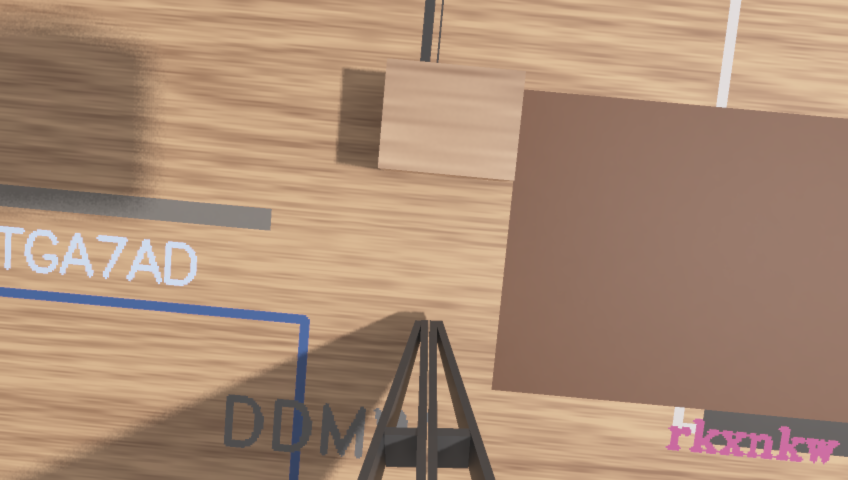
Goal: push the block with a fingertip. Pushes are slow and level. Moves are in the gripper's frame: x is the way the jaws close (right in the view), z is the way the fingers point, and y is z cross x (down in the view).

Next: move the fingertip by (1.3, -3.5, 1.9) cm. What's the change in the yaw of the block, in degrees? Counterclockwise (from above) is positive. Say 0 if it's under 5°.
31

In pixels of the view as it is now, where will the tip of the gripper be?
(494, 138)
